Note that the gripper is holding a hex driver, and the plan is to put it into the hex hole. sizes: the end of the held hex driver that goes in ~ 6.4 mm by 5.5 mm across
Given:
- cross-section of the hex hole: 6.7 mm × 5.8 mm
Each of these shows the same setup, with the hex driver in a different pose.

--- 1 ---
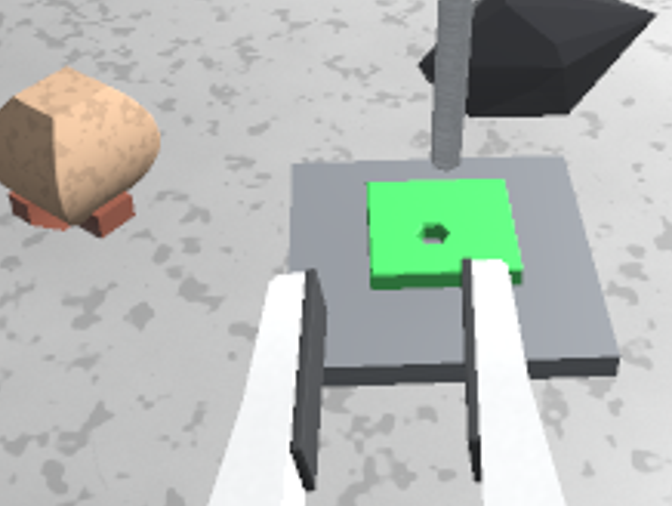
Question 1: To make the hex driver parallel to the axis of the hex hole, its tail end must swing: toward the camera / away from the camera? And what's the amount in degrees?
Away, 1.4 degrees
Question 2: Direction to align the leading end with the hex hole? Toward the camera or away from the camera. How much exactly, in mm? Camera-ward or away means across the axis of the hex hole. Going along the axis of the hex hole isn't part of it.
Toward, 1.1 mm
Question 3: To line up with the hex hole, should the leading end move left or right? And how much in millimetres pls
Left, 2.2 mm
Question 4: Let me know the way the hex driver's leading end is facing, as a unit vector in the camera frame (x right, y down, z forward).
[-0.03, 0.79, 0.61]

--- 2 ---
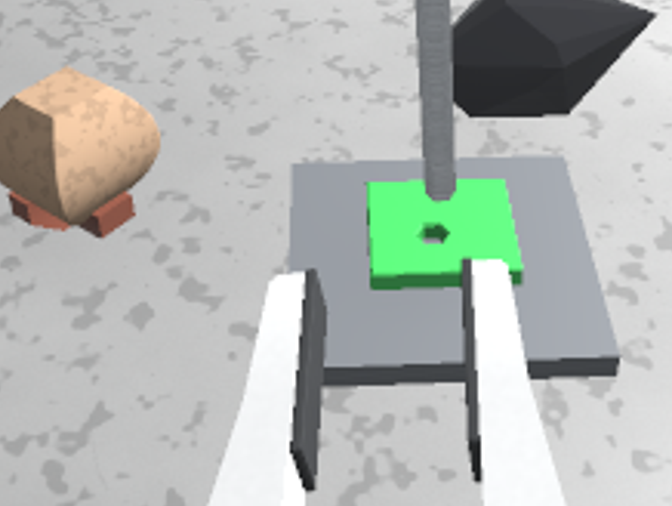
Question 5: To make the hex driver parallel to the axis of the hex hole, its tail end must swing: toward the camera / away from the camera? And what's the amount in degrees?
Away, 2.9 degrees
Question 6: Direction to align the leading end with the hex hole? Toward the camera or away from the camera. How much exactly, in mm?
Toward, 0.2 mm
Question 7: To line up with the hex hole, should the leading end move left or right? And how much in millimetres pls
Left, 1.4 mm
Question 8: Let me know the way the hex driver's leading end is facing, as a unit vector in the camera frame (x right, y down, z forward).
[0.05, 0.78, 0.63]
